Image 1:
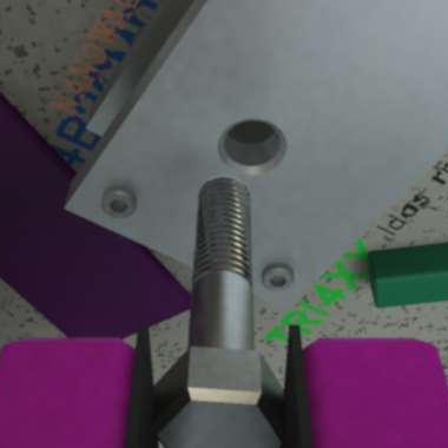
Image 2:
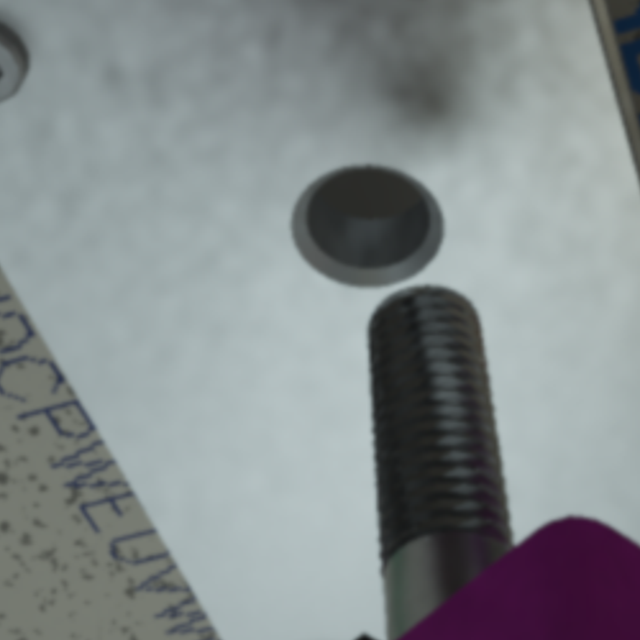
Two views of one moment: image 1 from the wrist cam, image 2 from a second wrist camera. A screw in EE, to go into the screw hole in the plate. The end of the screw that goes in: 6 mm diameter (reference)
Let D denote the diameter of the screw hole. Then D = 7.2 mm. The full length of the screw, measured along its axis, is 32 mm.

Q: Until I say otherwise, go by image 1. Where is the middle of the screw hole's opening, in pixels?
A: (252, 147)
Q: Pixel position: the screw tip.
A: (224, 196)
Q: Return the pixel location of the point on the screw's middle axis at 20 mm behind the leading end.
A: (221, 324)
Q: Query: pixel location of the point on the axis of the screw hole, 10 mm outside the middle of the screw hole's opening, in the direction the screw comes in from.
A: (255, 198)
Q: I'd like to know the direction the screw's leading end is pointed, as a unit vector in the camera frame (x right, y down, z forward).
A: [0.02, -0.49, 0.87]
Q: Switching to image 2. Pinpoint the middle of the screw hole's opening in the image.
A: (367, 228)
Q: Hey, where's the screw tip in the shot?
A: (423, 325)
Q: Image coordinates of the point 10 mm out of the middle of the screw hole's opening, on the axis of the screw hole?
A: (361, 341)
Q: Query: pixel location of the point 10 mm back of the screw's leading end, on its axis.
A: (438, 471)
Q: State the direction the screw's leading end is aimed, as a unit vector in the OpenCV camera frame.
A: [-0.09, -0.62, 0.78]
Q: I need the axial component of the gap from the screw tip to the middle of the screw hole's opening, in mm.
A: 11.1
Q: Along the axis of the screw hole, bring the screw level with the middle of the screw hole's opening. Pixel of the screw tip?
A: (424, 199)
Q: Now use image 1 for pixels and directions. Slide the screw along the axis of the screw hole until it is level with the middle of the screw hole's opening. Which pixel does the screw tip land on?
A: (223, 139)
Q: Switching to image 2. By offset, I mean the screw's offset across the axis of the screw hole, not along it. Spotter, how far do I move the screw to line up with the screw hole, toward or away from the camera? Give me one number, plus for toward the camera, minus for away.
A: -2.1 mm
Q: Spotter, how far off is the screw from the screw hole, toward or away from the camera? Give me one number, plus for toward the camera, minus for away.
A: +2.1 mm
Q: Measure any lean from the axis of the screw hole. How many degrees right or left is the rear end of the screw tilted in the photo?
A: 4.4° right.
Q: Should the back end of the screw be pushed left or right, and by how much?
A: Left, 4.4°
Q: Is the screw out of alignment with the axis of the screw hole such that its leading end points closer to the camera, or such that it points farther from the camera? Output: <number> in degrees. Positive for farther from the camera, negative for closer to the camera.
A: -2.2
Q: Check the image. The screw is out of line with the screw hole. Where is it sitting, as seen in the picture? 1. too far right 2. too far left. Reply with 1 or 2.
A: 1
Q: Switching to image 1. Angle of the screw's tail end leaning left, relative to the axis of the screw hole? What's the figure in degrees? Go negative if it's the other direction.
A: 0.7
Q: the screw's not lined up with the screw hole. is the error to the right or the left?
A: to the left
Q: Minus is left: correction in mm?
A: 3.6 mm
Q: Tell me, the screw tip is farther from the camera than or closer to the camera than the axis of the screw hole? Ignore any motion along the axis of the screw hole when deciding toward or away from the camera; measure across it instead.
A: Closer
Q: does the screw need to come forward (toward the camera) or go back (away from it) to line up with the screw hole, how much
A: back, 1.4 mm
